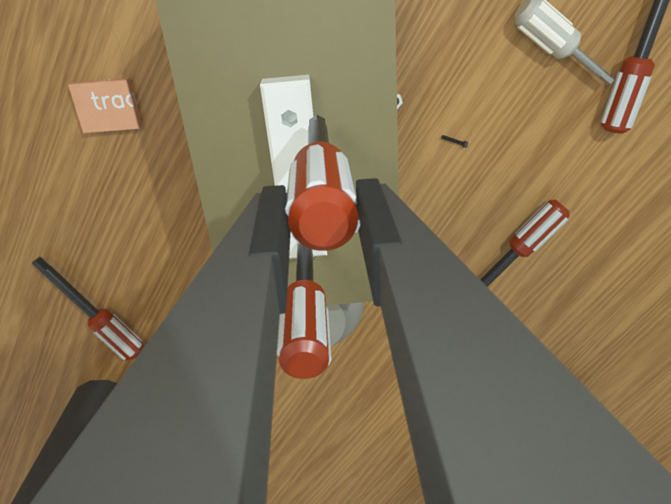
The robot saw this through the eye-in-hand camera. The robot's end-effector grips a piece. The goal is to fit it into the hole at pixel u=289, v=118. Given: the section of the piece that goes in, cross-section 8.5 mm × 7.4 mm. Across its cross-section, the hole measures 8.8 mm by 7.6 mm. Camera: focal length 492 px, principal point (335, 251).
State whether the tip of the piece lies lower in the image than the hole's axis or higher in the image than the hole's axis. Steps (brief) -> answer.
Tip at (317, 123), hole at (289, 118)
Gap along the axis ≈ 13.5 mm
Pushed straight in, it lands at (316, 116)
Its miss has a component of 1.8 px toward the top of the picture
Scale that way ≈ 2.09 px/mm
Offset = 1.8 / 2.09 = 0.9 mm
Final answer: higher
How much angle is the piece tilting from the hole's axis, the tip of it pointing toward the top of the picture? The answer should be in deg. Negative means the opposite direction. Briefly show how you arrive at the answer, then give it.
Tip at (317, 123)
50 mm back along its center line: (319, 156)
If it were straight, that would be at (319, 156)
The difference has a component of 0.2 px toward the top of the picture
At about 2.63 px/mm, that's 0.2 / 2.63 = 0.1 mm
Its tail end leans asin(0.1 / 50) = 0° that way
Final answer: 0
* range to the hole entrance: 24.7 cm
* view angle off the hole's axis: 13 degrees
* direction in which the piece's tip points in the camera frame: [-0.05, -0.48, 0.88]
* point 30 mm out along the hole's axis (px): (287, 135)
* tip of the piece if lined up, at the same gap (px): (288, 125)
